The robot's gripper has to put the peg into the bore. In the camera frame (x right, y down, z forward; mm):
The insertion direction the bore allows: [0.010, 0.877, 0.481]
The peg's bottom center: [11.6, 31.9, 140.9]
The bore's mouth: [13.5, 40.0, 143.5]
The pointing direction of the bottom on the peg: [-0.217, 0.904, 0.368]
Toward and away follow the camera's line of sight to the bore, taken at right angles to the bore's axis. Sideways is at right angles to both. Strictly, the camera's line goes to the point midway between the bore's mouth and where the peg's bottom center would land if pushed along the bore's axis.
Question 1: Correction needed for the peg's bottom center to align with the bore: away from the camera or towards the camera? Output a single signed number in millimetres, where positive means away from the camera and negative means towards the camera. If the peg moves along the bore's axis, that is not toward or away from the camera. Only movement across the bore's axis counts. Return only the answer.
-1.4
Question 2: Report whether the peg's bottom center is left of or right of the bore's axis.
left
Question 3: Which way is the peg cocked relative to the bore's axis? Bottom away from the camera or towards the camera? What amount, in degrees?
towards, 8°
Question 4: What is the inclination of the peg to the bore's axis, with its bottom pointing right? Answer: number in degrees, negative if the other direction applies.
-12
